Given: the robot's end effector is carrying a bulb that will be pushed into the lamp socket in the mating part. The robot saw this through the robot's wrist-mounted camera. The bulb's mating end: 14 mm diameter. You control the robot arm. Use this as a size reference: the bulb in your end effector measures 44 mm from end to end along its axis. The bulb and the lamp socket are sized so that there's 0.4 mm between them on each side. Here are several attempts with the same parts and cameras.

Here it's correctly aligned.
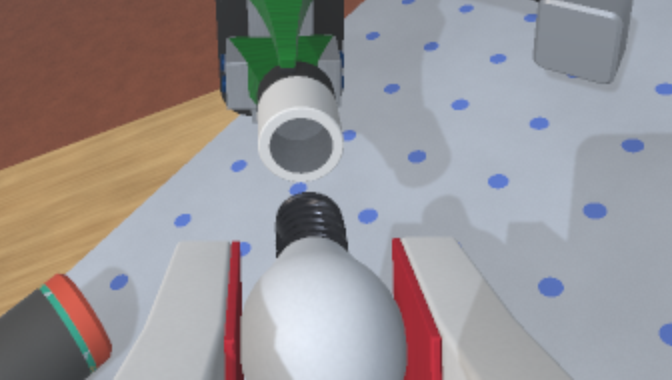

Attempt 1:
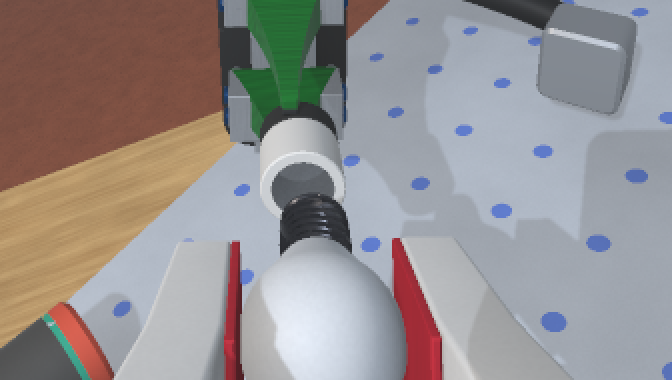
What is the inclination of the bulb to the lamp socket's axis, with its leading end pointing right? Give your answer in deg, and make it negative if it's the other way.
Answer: 1
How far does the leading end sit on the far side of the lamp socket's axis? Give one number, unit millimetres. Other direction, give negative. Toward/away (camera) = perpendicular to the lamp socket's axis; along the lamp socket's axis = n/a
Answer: -10
